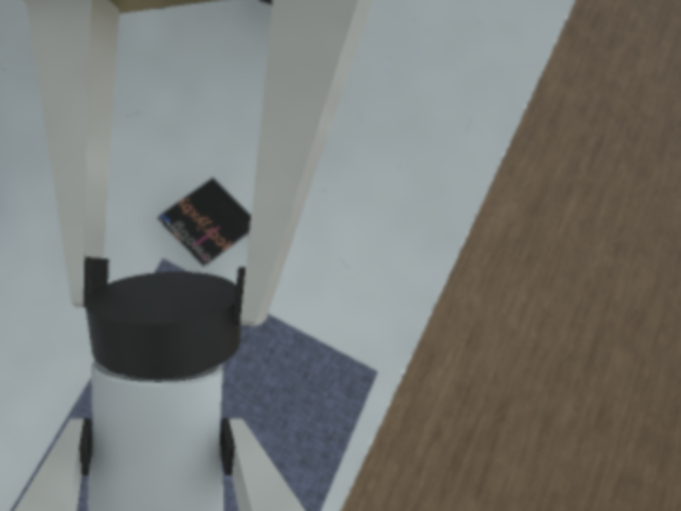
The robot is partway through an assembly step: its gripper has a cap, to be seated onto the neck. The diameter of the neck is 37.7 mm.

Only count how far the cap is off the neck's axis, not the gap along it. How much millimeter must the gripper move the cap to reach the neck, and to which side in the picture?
2.5 mm to the left

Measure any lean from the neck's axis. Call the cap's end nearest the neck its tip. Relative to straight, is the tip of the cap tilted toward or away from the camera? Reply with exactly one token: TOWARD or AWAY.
AWAY

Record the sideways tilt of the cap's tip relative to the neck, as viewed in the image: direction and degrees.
Right, 4°

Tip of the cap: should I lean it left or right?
Left.
